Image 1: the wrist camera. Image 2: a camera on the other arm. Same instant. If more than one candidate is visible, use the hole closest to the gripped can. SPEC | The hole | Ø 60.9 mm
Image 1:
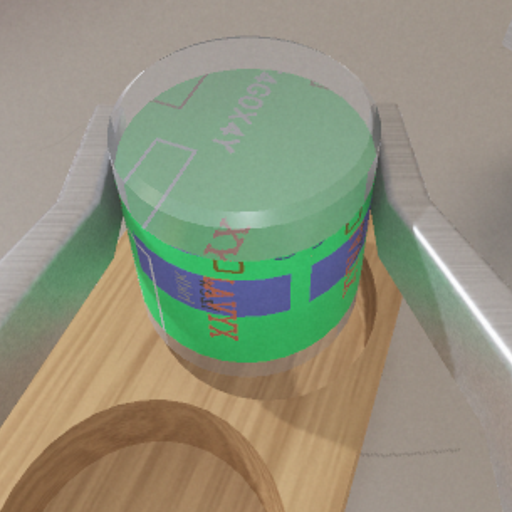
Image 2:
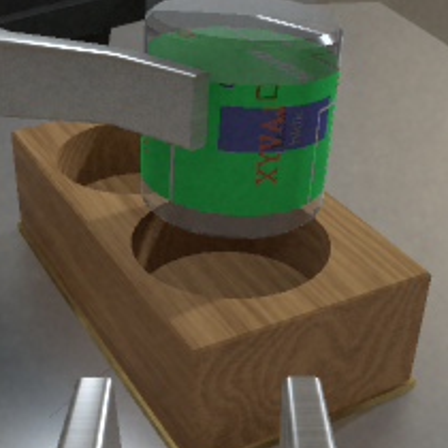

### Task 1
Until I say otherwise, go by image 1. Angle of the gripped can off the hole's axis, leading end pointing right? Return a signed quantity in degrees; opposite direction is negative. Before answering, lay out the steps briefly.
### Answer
Leading end at (250, 274)
50 mm back along its center line: (245, 135)
If it were straight, that would be at (259, 135)
The difference has a component of 14.1 px left
At about 4.82 px/mm, that's 14.1 / 4.82 = 2.9 mm
Its rear end leans asin(2.9 / 50) = 3° that way, so its leading end points right
Final answer: 3

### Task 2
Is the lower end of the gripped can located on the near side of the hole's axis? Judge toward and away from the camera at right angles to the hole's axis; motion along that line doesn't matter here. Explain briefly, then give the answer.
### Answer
Image 1: leading end at (250, 274), hole at (265, 285)
Image 2: leading end at (230, 197), hole at (231, 239)
Let g be the gap along the axis, d the offset away from image 1's camera, and s the offset to the right in image 1
s ≈ -4.1 mm
In image 1 it looks 2.5 mm out along the axis: 0.54 g + 0.84 d + 0.02 s = 2.5
In image 2 it looks 12.8 mm out along the axis: 0.85 g - 0.34 d - 0.41 s = 12.8
Solving: g = 11.4 mm, d = -4.2 mm
Final answer: Yes

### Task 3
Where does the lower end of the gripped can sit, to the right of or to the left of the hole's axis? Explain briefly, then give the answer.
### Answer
Leading end at (250, 274), hole at (265, 285)
Gap along the axis ≈ 11.4 mm
Pushed straight in, it lands at (249, 298)
Its miss has a component of 15.2 px left
Scale that way ≈ 3.7 px/mm
Offset = 15.2 / 3.7 = 4.1 mm
Final answer: Left

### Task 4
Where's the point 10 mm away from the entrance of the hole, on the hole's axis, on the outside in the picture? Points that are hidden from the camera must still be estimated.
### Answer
(267, 264)

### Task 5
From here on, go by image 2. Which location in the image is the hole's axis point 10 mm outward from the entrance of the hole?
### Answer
(232, 211)

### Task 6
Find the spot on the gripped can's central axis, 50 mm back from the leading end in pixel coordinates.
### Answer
(243, 38)

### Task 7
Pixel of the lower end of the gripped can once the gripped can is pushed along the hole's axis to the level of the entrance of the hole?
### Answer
(229, 229)
